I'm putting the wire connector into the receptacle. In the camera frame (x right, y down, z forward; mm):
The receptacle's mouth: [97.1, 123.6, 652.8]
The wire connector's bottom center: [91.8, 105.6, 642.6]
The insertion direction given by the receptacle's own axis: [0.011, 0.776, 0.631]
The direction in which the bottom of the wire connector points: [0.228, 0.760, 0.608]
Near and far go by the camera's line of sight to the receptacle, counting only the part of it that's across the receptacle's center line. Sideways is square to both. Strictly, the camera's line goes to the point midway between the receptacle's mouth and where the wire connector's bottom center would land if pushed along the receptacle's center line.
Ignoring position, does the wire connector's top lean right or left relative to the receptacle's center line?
Left
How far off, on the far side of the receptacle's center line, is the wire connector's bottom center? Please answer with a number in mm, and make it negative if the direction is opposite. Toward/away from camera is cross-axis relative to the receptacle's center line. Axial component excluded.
2.4
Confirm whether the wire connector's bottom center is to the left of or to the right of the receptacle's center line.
Left
